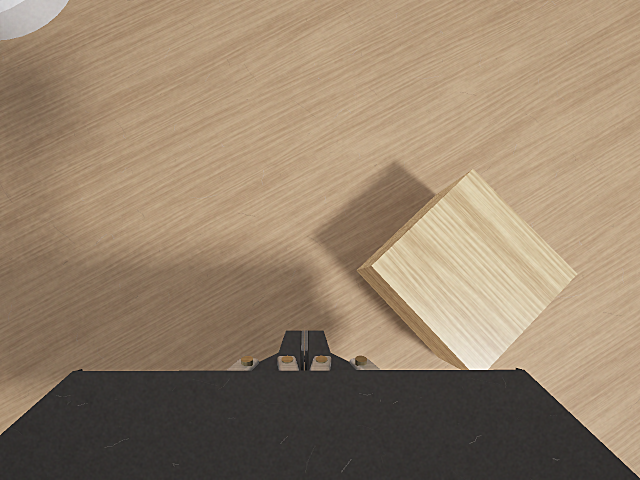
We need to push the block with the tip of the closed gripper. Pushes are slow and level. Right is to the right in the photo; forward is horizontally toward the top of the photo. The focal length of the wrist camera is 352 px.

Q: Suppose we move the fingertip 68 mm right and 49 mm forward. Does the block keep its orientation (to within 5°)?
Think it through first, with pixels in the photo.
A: The push goes from (304, 346) to (442, 243).
In the photo, it goes mostly right.
The center of mass is at (453, 272).
The push's line passes above the center of mass.
Pushing right, above the center of mass, turns it clockwise.
Answer: No.

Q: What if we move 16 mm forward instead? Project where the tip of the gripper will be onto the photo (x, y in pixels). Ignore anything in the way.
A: (304, 312)

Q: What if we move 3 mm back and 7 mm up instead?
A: (304, 357)
